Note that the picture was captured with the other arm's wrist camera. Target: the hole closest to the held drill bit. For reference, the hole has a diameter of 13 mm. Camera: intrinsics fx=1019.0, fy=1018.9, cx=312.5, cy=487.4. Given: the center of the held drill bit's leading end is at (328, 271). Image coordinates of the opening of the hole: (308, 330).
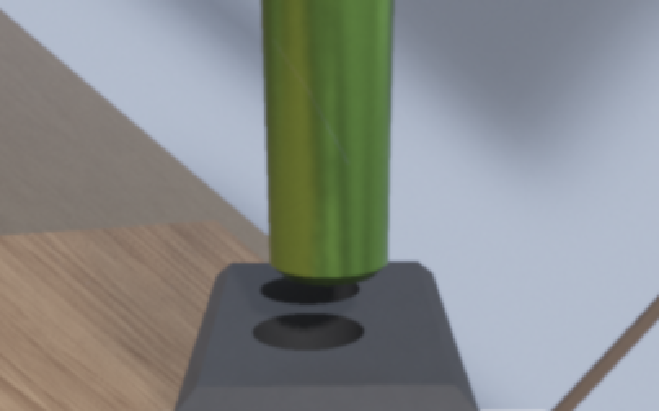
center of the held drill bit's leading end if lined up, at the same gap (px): (307, 258)
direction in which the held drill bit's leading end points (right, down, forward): [0.01, 0.88, 0.47]
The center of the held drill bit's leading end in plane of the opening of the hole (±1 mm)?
no
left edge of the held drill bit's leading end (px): (281, 272)
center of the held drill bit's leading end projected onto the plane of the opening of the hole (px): (329, 346)
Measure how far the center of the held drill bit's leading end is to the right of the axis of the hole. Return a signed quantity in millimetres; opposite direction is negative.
2.3
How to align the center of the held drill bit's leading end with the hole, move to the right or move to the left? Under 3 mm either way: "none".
none
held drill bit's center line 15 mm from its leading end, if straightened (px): (328, 124)
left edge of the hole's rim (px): (252, 331)
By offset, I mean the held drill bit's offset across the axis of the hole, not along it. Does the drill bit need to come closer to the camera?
No.
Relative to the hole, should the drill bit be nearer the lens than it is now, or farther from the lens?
Farther
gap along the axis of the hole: 8.4 mm
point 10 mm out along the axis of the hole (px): (307, 244)
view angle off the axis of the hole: 71°
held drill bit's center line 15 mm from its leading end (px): (328, 124)
